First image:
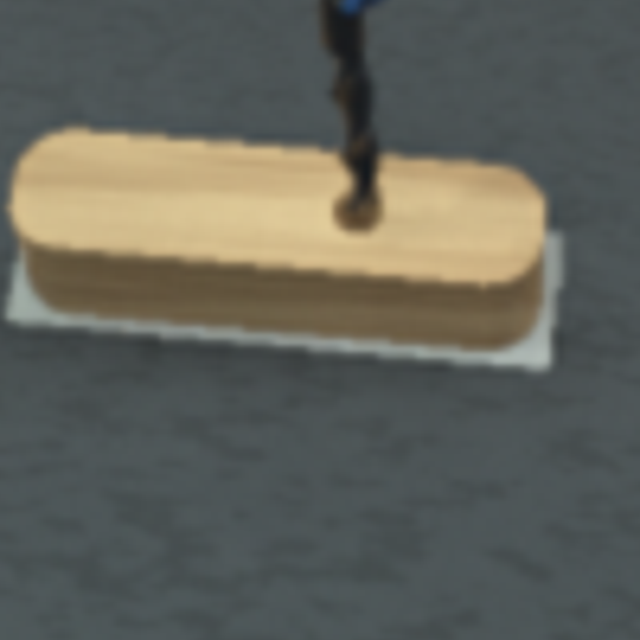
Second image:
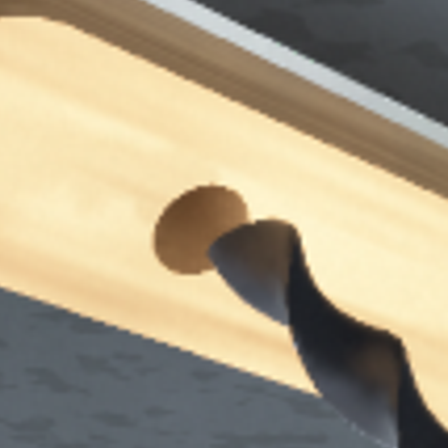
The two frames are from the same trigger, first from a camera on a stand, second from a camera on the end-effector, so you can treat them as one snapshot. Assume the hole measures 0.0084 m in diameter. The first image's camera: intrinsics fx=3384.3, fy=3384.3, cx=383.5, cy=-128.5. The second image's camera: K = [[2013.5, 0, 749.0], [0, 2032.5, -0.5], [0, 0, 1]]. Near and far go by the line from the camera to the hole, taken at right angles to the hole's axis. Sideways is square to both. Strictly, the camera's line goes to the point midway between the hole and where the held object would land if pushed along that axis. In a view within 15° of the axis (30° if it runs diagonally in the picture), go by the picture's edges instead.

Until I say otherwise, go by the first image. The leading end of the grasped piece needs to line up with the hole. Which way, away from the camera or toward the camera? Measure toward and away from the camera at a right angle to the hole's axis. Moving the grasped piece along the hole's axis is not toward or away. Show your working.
The first image: leading end at (362, 202), hole at (358, 211)
The second image: leading end at (247, 239), hole at (201, 230)
Let g be the gap along the axis, d the offset away from the first image's camera, and s the offset to the right in the first image
s ≈ 0.8 mm
In the first image it looks 1.2 mm out along the axis: 0.51 g + 0.86 d = 1.2
In the second image it looks 2.3 mm across the axis (right is positive): -0.83 d - 0.56 s = 2.3
Solving: g = 7.9 mm, d = -3.3 mm
Answer: away
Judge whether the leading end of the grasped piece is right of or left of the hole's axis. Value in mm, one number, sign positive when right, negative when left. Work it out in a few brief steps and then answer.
Leading end at (362, 202), hole at (358, 211)
Gap along the axis ≈ 8.0 mm
Pushed straight in, it lands at (364, 228)
Its miss has a component of 4.9 px right
Scale that way ≈ 6.41 px/mm
Offset = 4.9 / 6.41 = 0.8 mm
Answer: +0.8
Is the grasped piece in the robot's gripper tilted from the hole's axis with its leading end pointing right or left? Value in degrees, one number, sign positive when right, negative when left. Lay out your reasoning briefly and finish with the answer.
Leading end at (362, 202)
50 mm back along its center line: (343, 24)
If it were straight, that would be at (349, 20)
The difference has a component of 6.2 px left
At about 7.05 px/mm, that's 6.2 / 7.05 = 0.9 mm
Its rear end leans asin(0.9 / 50) = 1° that way, so its leading end points right
Answer: +1
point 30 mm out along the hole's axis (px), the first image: (350, 107)
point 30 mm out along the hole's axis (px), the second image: (360, 426)
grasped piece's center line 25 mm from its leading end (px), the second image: (395, 405)
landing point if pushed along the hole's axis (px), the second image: (209, 193)
